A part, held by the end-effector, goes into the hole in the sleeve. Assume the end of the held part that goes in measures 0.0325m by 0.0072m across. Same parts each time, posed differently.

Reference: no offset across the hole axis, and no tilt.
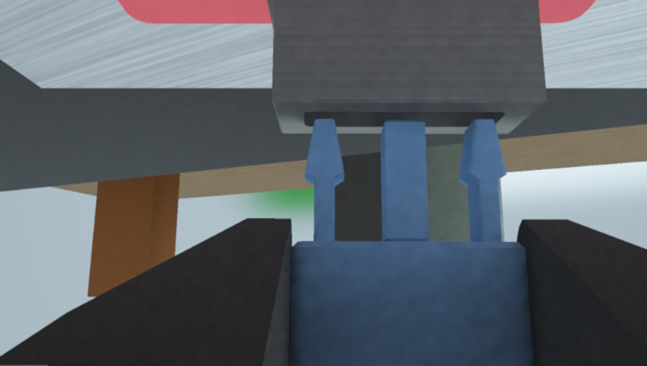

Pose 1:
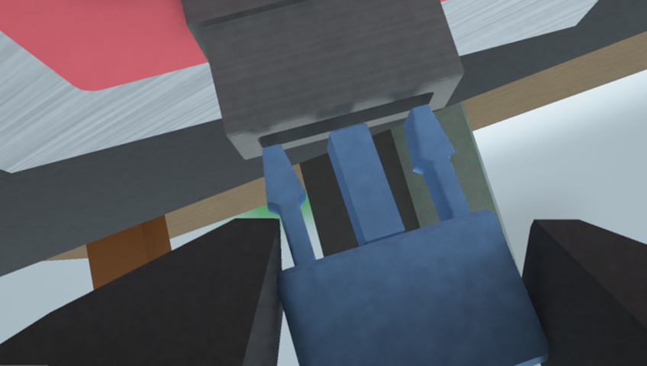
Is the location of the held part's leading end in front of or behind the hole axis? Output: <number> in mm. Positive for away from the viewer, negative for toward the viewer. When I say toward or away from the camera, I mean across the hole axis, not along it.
-6.8
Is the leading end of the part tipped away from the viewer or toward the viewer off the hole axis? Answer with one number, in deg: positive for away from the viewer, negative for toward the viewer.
+4
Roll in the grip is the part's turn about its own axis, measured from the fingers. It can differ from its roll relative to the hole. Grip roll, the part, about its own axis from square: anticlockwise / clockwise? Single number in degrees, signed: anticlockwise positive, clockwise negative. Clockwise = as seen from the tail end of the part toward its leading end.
-4
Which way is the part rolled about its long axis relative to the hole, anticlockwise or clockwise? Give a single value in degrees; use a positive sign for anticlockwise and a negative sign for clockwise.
-6
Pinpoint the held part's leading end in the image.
[345, 134]
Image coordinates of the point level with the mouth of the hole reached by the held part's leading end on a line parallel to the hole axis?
[338, 110]
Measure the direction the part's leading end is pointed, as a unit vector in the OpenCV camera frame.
[-0.30, -0.92, 0.27]

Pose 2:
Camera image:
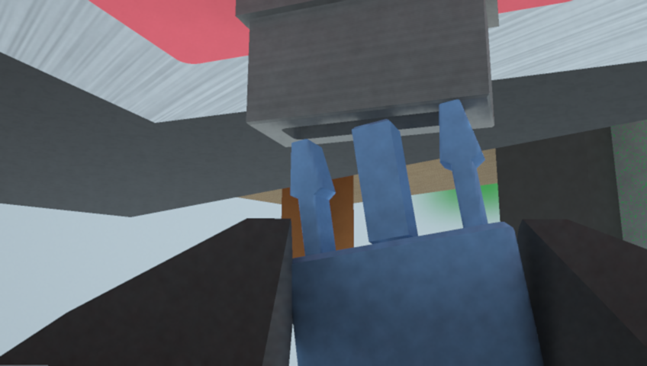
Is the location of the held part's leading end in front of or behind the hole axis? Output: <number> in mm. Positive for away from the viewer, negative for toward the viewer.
-5.7
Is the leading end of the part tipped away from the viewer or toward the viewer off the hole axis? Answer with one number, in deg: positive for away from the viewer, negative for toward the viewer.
+1
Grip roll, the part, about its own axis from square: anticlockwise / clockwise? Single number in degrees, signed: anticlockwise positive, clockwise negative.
+22
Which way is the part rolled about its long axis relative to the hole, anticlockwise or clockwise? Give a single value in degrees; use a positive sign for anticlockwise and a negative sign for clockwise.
+2
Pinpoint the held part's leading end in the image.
[375, 128]
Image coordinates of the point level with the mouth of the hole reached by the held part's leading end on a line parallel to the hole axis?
[375, 115]
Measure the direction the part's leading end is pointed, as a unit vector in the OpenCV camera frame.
[-0.13, -0.96, 0.24]

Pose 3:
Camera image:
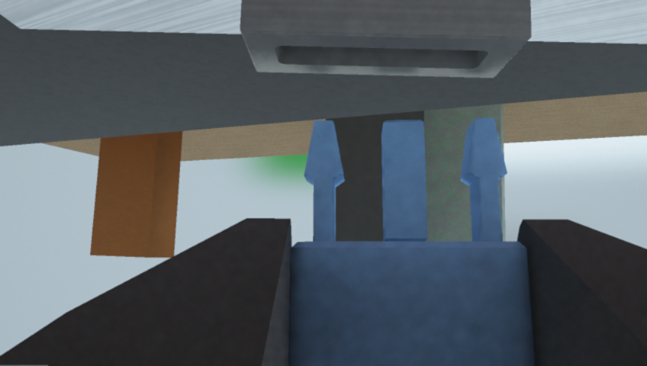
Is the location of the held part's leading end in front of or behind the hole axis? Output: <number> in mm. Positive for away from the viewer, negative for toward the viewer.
+6.1
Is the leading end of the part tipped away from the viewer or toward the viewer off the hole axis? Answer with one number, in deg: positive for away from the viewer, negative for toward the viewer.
+3
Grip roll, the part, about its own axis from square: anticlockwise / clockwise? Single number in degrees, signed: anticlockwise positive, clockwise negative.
+3
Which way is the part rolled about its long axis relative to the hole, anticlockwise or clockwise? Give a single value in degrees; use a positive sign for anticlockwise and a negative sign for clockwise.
+3
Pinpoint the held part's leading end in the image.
[401, 125]
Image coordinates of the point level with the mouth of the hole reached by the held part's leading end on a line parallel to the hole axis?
[402, 70]
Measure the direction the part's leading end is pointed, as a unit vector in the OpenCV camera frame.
[0.00, -0.98, 0.20]

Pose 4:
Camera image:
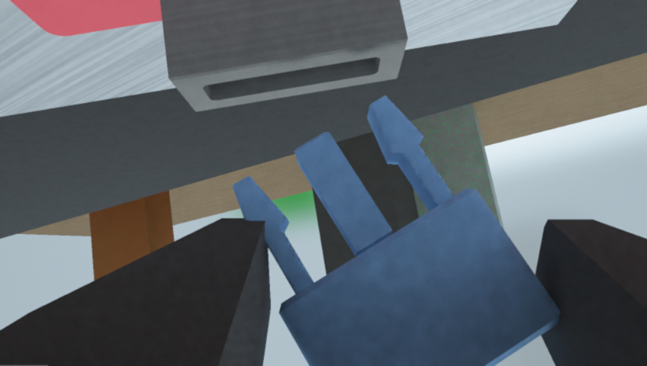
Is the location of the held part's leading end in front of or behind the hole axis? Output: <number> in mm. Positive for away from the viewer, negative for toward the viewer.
-8.0
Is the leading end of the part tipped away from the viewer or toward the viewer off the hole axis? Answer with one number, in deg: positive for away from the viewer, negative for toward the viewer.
+1
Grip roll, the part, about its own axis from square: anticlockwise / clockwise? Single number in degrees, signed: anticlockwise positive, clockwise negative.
0
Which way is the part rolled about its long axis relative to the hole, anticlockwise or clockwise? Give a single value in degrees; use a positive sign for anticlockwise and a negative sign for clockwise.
-1
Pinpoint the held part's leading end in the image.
[311, 145]
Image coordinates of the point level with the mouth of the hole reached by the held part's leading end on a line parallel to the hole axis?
[297, 60]
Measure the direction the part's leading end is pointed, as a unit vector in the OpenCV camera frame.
[-0.52, -0.83, 0.19]

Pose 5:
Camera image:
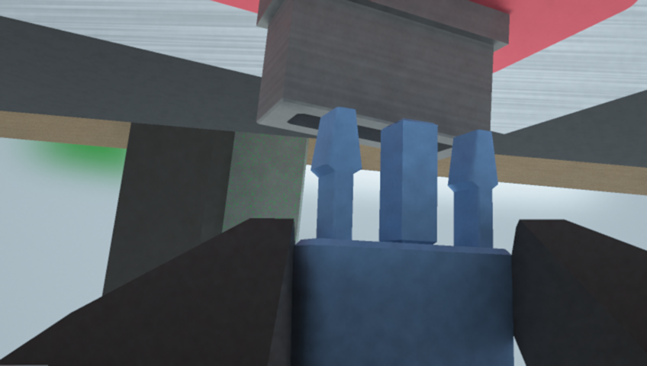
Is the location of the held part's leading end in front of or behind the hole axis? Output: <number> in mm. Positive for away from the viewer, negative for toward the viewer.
-13.2
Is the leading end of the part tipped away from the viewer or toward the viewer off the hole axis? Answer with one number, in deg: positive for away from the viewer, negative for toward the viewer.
-2
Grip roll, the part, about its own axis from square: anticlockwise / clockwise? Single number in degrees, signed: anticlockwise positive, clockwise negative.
-23
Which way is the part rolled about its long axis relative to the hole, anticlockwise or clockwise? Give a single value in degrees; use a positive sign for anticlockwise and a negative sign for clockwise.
-1
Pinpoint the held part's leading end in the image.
[408, 125]
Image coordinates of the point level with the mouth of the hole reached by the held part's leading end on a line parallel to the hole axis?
[409, 115]
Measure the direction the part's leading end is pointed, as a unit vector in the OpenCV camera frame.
[0.04, -0.99, 0.16]

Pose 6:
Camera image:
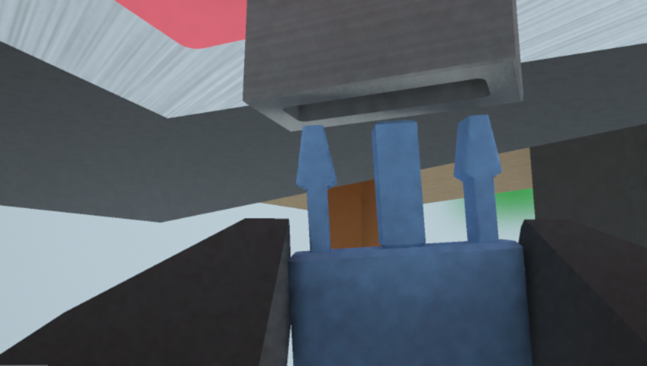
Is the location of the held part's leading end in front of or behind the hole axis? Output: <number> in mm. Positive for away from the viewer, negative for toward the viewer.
+1.5
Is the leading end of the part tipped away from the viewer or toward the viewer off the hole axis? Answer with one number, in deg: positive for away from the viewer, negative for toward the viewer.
-9
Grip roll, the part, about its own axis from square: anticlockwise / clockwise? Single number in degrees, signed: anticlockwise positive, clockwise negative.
0
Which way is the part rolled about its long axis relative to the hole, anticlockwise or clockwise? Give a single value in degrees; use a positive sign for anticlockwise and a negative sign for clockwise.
-23
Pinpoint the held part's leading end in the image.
[393, 124]
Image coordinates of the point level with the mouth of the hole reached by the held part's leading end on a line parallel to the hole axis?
[392, 105]
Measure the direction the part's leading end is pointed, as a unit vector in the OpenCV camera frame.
[-0.06, -1.00, 0.07]

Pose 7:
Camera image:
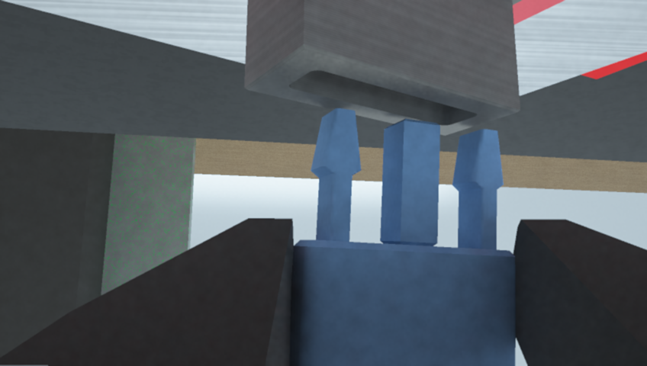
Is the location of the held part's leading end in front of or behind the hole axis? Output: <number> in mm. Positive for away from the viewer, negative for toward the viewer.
+5.4
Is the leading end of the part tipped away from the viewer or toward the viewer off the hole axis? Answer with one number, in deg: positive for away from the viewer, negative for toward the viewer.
-4
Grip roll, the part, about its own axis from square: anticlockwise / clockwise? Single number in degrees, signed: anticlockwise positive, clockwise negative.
-20
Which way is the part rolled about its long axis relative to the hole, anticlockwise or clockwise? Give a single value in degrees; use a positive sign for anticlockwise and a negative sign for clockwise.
+14
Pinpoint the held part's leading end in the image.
[411, 124]
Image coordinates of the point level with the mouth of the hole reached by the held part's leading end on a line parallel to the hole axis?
[411, 112]
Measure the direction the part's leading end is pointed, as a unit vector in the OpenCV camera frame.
[0.05, -0.99, 0.12]
